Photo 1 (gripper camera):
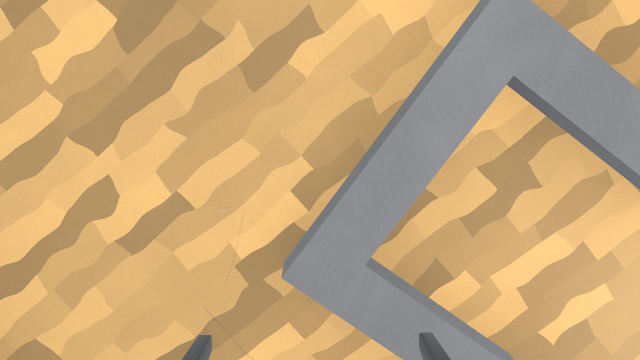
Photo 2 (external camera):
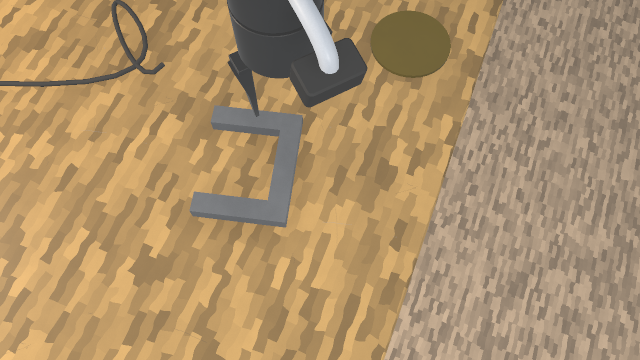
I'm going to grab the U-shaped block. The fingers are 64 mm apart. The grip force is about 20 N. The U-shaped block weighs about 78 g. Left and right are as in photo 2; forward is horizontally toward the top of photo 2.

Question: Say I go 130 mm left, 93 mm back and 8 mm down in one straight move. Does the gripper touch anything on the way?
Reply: No.
